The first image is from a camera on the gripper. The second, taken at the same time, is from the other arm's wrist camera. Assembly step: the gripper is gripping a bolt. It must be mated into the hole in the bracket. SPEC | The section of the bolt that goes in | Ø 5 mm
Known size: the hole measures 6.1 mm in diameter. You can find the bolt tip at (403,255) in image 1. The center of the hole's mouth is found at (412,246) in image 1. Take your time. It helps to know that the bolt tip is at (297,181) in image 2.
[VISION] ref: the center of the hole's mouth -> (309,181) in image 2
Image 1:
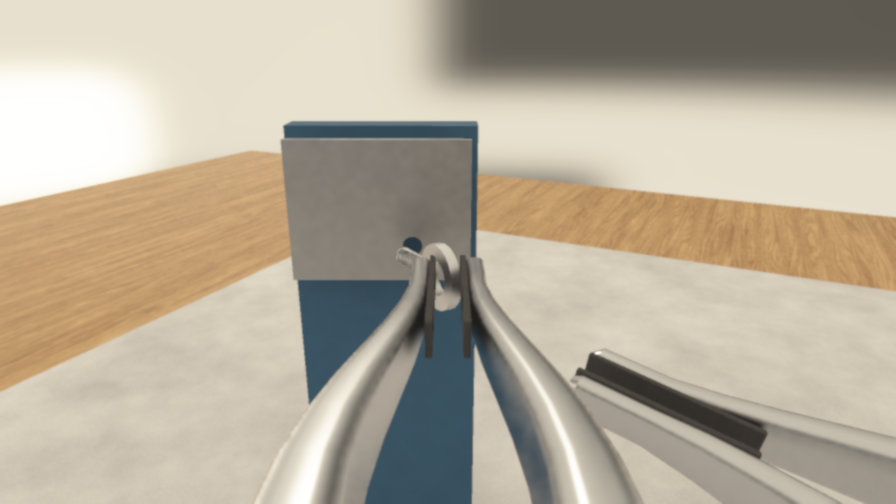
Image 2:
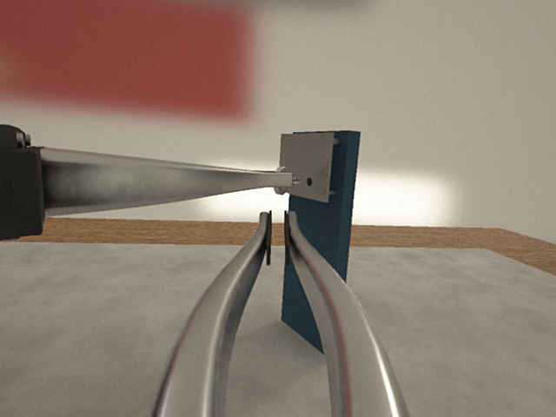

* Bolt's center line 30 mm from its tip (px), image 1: (453,283)
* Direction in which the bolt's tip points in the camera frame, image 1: [-0.48, -0.23, 0.85]
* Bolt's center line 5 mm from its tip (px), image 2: (294,181)
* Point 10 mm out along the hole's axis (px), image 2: (297,182)
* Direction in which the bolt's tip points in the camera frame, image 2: [0.45, -0.06, 0.89]
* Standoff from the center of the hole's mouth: 8.5 mm
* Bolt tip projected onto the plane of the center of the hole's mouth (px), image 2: (307,181)
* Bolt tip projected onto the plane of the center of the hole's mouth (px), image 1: (405,245)
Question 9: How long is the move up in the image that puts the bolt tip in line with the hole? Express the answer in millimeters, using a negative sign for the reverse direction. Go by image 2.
-0.4
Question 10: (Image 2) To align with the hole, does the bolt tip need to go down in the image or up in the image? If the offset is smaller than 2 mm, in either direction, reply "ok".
ok
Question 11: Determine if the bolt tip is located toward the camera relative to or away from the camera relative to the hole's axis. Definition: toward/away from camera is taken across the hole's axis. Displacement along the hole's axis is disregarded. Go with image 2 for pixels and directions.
Away
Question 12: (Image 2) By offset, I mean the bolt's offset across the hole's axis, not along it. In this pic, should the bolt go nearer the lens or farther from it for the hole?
Nearer
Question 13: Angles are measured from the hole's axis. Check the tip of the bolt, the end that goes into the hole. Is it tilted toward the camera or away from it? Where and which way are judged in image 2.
Away from it
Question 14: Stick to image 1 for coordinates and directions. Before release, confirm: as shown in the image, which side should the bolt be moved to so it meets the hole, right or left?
Right
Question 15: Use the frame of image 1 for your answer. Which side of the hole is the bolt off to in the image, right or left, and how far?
Left, 2.1 mm
